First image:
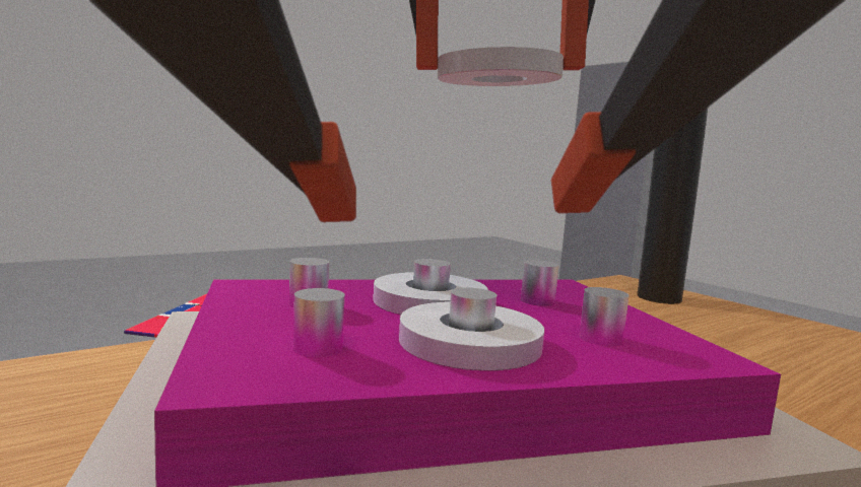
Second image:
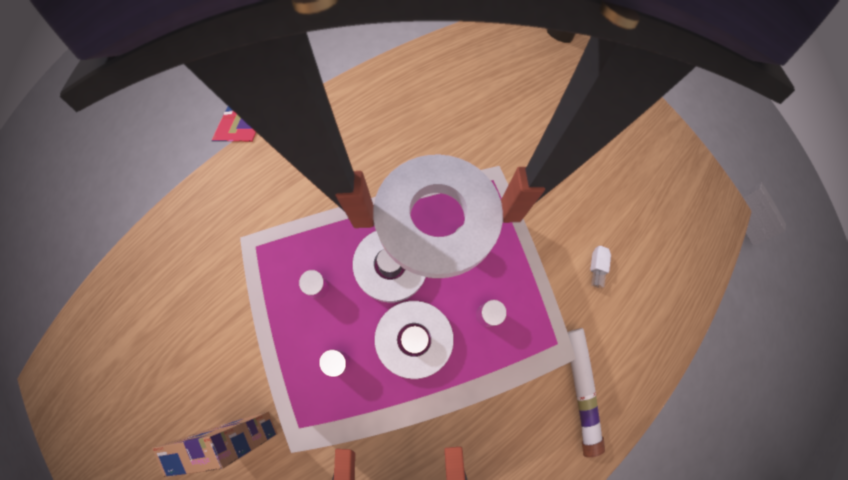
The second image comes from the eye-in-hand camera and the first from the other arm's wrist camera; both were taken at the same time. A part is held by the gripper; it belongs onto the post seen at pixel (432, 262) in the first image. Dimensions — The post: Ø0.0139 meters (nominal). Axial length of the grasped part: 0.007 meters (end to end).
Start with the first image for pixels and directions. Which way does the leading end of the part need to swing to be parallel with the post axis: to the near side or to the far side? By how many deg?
0°
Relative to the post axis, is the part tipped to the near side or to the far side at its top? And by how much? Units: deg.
0°
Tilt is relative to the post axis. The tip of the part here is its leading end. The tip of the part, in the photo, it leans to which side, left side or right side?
right
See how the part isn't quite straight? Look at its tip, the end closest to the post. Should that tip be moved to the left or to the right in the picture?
Left
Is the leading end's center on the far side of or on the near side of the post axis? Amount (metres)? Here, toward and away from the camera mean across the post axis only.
0.002 m to the near side
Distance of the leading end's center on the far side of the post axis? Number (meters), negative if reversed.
-0.002
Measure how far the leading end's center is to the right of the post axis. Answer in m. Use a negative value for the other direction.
0.019
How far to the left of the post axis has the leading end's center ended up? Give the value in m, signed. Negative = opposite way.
-0.019
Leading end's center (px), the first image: (499, 79)
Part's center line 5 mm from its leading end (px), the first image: (499, 64)
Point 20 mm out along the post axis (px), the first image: (435, 210)
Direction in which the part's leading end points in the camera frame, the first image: [0.00, 0.99, 0.17]
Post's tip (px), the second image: (389, 259)
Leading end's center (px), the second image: (437, 217)
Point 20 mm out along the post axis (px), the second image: (388, 249)
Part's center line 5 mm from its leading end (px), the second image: (438, 211)
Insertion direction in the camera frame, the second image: [-0.06, 0.31, 0.95]
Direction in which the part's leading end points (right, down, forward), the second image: [0.00, 0.31, 0.95]
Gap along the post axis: 0.068 m
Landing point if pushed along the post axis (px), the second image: (424, 264)
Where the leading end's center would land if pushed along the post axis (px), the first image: (483, 267)
